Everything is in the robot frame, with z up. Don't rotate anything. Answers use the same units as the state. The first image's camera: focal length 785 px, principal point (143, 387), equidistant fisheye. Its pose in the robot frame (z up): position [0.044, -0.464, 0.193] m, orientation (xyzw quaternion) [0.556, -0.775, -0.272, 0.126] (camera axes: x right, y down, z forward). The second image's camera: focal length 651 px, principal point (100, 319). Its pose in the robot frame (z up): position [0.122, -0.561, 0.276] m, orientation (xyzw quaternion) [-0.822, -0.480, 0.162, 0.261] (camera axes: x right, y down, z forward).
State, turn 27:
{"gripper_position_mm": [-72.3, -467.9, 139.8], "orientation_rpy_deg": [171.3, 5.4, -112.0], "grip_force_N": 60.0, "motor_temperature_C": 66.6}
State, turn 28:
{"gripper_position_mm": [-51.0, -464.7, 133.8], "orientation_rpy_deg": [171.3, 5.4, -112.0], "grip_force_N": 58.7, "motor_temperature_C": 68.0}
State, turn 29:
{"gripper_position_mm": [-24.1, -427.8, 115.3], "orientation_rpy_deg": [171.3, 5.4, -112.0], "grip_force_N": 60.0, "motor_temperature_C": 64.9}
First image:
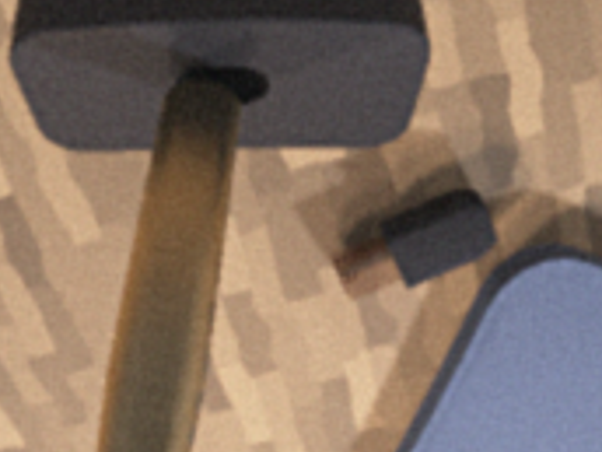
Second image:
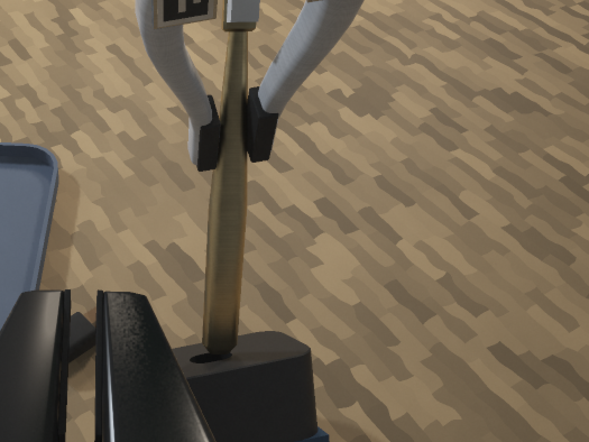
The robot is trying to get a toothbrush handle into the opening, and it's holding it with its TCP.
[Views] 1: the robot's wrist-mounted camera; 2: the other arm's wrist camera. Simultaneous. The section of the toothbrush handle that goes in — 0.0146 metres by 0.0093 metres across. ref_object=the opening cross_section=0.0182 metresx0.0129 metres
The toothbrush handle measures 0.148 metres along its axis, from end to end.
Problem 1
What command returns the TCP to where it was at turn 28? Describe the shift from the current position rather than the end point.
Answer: [-26.9, -36.9, 18.5]
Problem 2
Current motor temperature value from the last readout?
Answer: 64.9 C
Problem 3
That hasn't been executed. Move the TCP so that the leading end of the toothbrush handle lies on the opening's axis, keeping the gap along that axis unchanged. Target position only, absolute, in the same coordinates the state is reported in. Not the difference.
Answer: [-26.6, -430.4, 113.9]
